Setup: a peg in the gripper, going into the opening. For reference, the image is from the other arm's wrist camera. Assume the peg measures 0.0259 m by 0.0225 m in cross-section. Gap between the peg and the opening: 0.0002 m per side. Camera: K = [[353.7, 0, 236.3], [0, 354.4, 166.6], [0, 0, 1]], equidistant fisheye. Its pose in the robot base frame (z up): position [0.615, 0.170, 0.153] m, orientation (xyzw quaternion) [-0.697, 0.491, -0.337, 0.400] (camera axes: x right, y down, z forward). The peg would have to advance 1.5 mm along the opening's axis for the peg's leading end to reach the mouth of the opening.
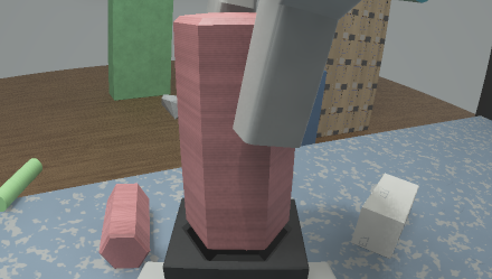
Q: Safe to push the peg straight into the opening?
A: Yes. It's lined up and straight, so guide it straight in.

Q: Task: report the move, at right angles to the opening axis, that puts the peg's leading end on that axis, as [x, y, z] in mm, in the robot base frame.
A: [0.1, 0.1, 0.0]

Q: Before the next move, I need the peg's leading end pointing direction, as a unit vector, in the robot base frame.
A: [0.03, -0.07, -1.00]

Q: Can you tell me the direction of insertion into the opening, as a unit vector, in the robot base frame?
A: [0.03, -0.08, -1.00]

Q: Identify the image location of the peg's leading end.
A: (237,224)

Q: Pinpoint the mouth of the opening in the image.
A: (237,228)

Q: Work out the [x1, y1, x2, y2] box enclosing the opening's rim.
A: [188, 203, 285, 258]

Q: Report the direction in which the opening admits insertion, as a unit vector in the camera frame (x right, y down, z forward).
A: [0.00, 0.89, 0.46]

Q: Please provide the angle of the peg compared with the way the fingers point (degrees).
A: 12°

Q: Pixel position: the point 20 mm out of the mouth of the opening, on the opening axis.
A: (236,157)

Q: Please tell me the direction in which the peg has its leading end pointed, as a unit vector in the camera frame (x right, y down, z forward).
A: [0.00, 0.89, 0.46]

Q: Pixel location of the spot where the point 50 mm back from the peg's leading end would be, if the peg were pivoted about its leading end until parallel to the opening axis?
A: (236,15)

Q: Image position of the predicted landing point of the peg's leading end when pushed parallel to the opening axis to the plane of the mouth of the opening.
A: (237,228)

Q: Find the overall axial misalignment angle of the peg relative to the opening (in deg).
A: 0°
